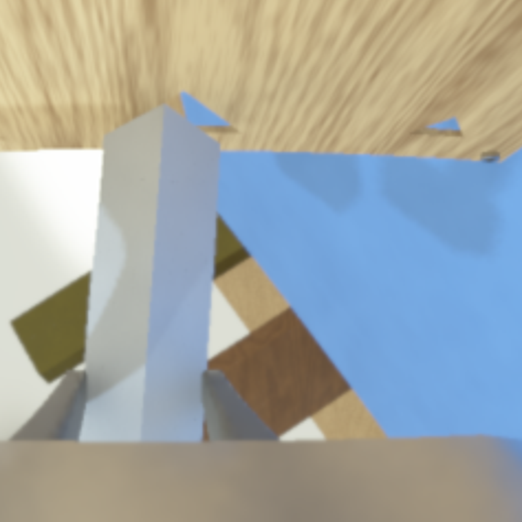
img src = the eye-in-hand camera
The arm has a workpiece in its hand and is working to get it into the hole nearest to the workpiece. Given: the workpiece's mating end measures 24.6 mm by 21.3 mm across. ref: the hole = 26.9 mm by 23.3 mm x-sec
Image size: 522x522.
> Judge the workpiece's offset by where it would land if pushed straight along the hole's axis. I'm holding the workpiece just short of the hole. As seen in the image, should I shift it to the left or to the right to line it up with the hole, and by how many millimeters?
To the right, 3.6 mm
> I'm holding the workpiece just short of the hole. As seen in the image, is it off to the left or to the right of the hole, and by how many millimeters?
To the left, 3.6 mm
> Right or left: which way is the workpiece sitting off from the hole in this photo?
left
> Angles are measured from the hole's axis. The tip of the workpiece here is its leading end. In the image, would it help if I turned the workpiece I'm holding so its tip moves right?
No
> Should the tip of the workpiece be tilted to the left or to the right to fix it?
The tip should be tilted to the left.
